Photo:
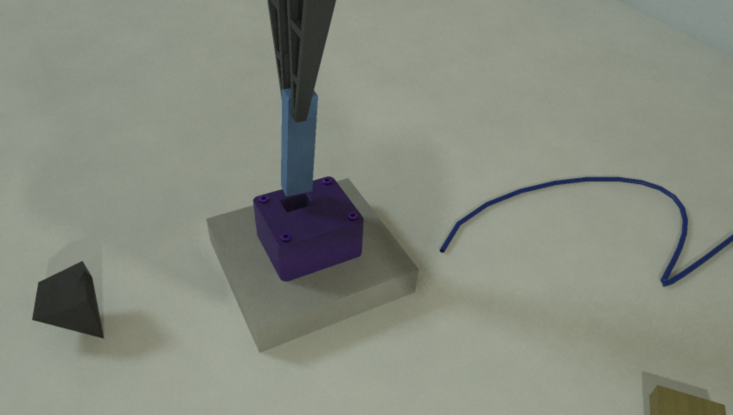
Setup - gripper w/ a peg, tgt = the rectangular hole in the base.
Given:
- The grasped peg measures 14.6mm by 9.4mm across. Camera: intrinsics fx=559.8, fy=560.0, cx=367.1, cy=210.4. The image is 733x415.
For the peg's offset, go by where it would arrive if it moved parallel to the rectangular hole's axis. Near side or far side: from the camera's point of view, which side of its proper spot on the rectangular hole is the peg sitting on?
Far side
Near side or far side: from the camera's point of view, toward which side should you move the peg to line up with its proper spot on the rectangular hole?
Near side
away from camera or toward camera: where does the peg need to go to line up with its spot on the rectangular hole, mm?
toward camera, 1.6 mm
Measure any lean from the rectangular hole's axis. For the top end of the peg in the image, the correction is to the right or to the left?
left
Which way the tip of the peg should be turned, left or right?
It should be turned to the right.
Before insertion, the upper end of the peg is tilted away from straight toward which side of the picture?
Right
